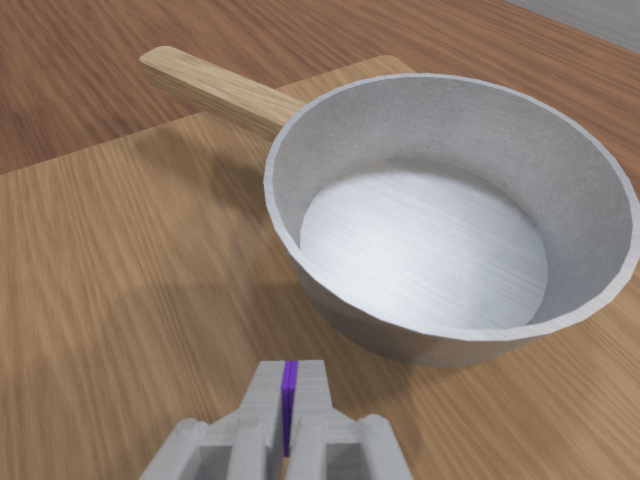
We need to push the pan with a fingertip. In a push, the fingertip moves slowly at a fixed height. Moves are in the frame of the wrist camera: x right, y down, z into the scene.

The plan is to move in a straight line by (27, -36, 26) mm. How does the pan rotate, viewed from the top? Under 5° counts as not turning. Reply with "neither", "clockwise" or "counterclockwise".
neither

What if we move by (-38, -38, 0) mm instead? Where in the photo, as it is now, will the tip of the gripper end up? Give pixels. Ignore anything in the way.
(178, 279)

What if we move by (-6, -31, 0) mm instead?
(275, 299)

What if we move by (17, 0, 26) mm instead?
(340, 367)

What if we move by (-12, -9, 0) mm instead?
(257, 366)
